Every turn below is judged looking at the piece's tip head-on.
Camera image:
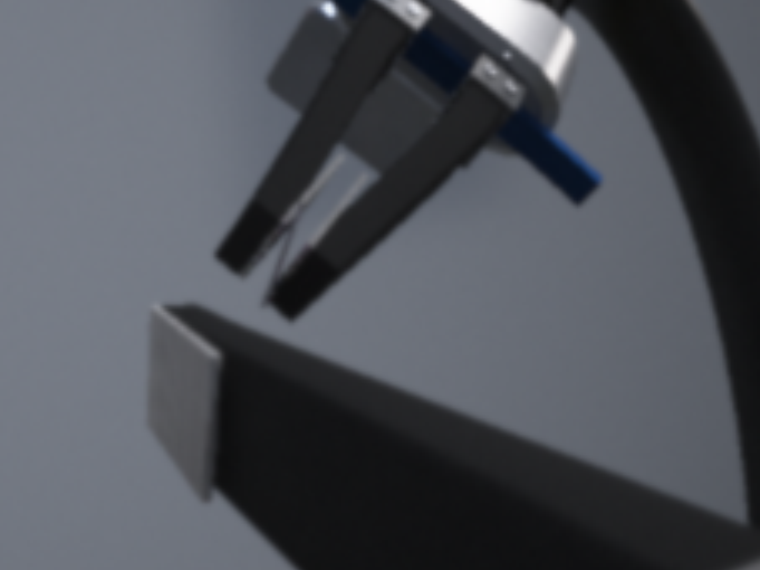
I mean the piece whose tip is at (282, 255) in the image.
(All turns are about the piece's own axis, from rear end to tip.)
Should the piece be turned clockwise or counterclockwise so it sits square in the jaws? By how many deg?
19° clockwise
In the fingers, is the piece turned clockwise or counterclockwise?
counterclockwise
